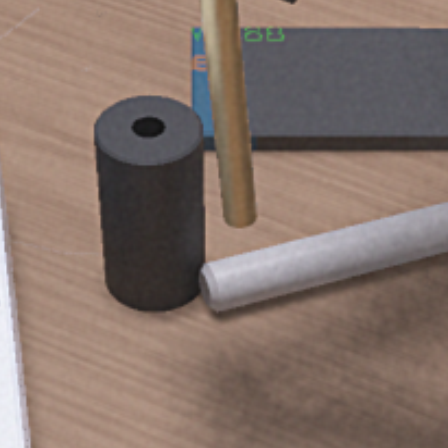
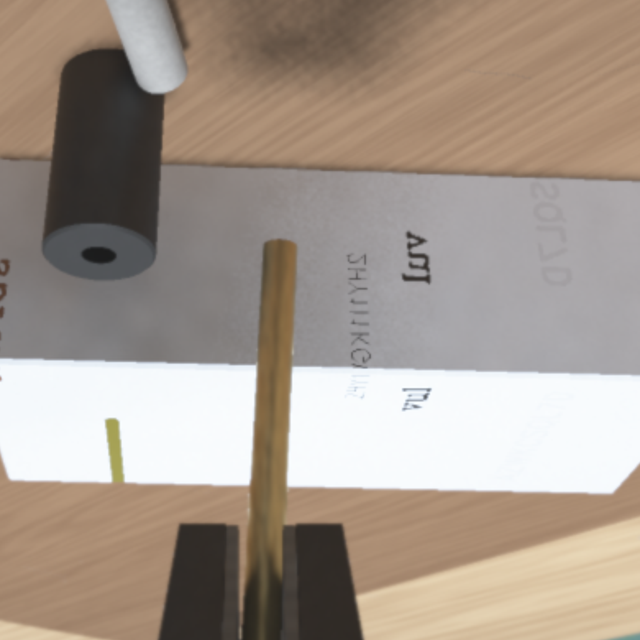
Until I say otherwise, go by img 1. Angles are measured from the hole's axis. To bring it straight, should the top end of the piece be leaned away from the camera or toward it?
Lean it 2 degrees toward the camera.
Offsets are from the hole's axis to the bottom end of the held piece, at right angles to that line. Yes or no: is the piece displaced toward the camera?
Yes
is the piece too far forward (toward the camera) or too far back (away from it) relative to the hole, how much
too far forward, 21.1 mm
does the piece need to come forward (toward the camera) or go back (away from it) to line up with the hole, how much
back, 21.1 mm
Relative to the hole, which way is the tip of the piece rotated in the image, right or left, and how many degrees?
Right, 5 degrees
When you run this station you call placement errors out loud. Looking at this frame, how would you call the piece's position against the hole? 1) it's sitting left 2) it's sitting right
2
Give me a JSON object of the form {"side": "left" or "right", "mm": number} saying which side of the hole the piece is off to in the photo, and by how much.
{"side": "right", "mm": 11.4}
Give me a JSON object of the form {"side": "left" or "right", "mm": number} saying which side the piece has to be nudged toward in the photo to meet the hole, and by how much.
{"side": "left", "mm": 11.4}
